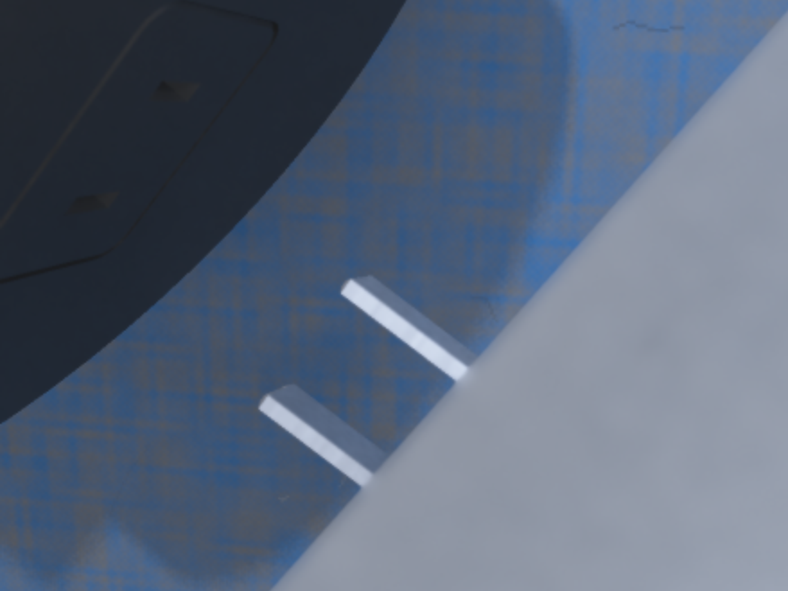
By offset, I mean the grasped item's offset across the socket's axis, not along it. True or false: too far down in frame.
True

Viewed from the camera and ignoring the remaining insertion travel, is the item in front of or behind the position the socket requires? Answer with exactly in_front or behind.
behind

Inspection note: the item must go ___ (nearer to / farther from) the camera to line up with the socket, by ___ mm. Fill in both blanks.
Nearer to, 1.0 mm

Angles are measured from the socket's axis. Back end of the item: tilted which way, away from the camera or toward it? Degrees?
Toward the camera, 5°

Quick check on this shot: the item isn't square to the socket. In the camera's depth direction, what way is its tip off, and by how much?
Away from the camera, 5°

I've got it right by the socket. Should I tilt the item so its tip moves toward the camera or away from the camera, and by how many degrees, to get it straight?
Tip toward the camera, 5°

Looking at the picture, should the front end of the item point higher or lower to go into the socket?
higher
